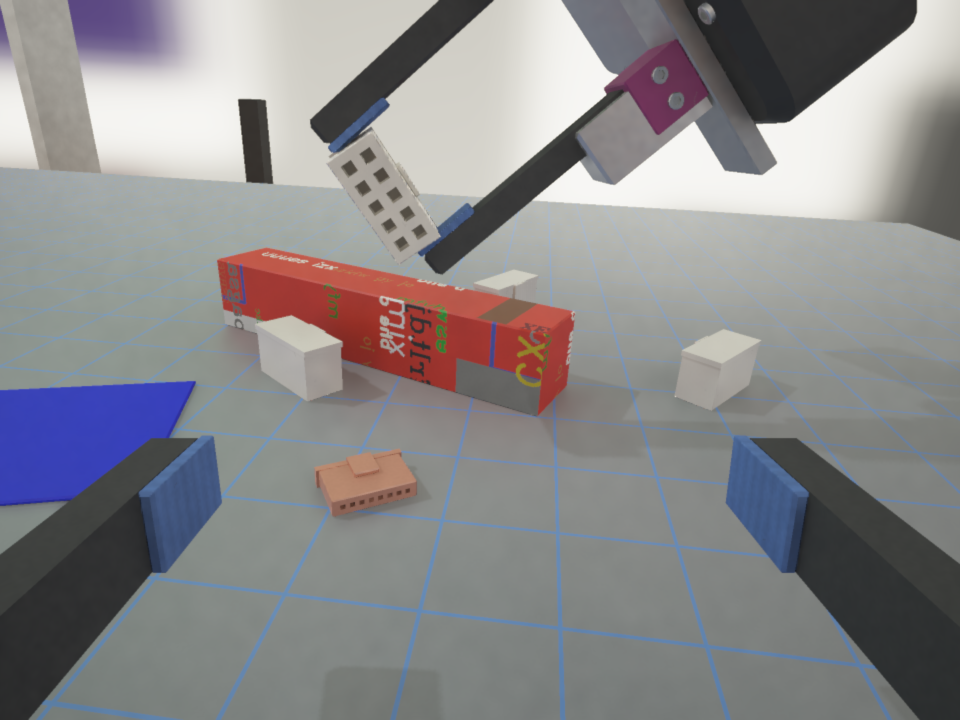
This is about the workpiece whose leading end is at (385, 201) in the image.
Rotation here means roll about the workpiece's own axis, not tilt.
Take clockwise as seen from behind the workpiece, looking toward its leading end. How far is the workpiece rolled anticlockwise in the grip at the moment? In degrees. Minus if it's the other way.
7
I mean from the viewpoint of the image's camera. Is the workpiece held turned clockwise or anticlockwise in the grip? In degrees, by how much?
7 degrees clockwise
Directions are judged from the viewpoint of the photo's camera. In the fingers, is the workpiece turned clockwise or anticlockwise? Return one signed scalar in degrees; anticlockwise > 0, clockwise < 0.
-7
